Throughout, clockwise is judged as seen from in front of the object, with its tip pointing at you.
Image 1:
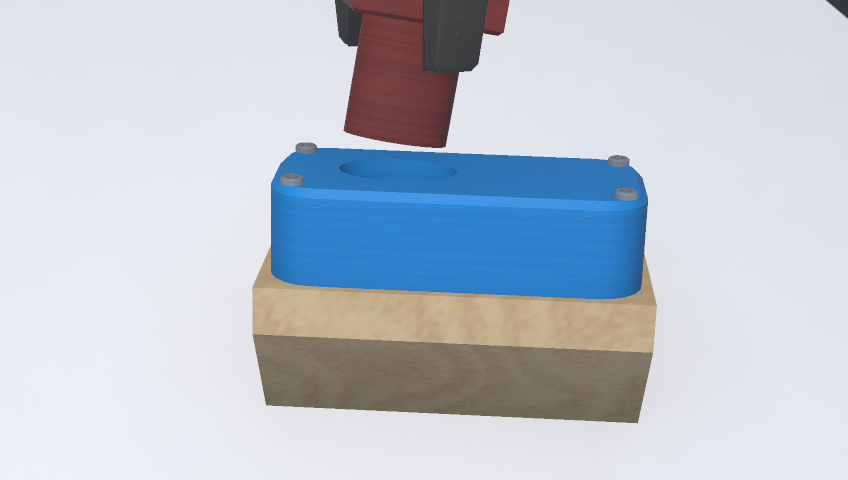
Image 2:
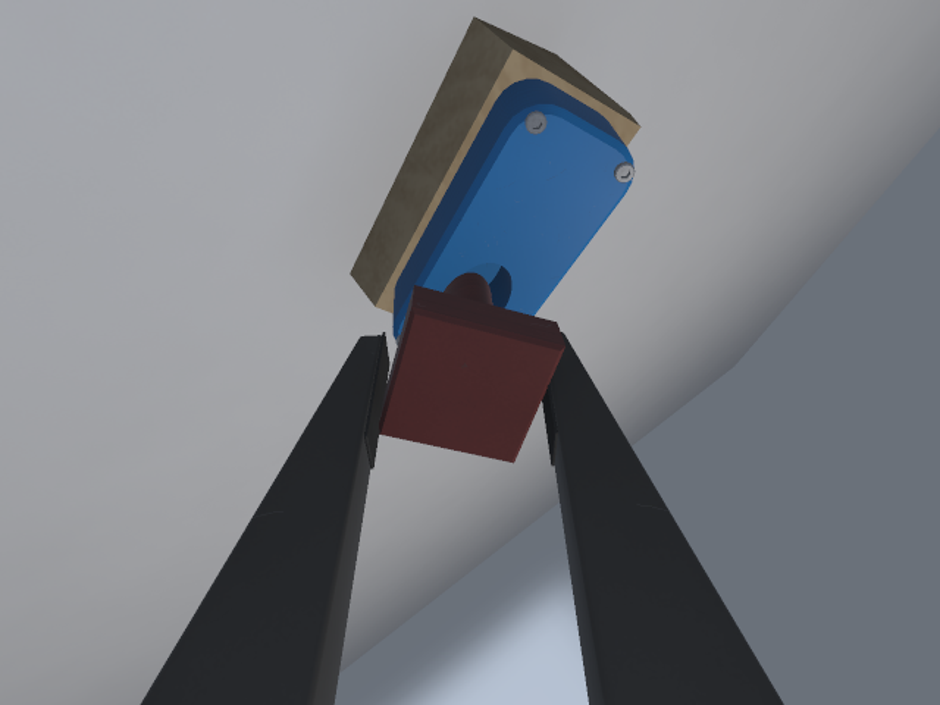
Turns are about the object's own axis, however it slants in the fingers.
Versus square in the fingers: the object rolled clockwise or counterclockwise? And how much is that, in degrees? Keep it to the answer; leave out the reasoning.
18° counterclockwise
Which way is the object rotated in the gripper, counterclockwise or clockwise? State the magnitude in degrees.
18° counterclockwise
